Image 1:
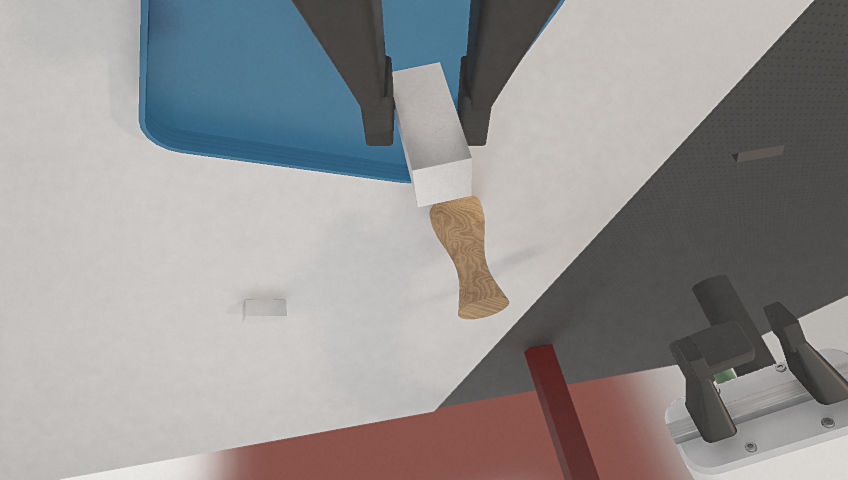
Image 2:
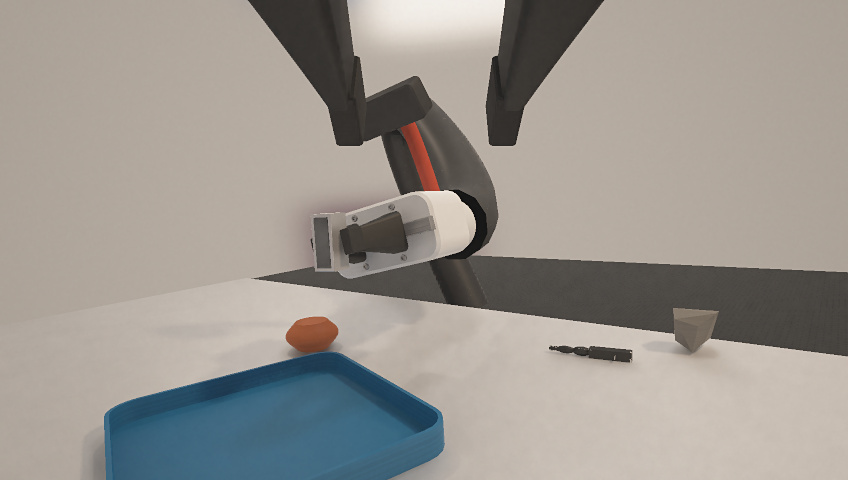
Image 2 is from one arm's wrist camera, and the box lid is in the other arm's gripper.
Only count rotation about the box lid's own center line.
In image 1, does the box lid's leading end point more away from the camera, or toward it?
Away
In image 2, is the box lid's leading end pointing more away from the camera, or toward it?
Toward
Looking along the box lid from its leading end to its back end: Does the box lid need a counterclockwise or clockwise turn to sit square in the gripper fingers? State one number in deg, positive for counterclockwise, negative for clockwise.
12
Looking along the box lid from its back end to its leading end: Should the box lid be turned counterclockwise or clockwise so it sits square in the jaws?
Clockwise
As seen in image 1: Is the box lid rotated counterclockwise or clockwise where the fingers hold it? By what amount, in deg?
12° counterclockwise
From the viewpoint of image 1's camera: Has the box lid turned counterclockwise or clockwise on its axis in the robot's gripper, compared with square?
Counterclockwise
